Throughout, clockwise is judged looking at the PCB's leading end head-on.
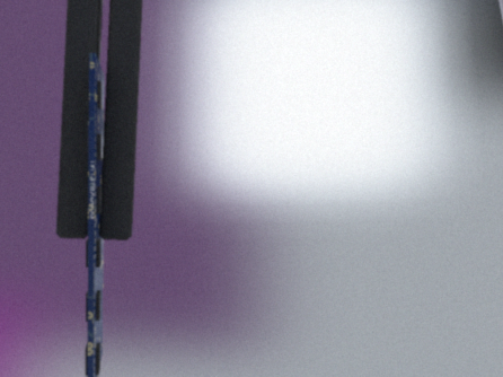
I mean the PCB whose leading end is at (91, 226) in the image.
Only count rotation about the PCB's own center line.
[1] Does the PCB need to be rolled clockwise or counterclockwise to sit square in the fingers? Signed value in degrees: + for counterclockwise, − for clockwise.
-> -2
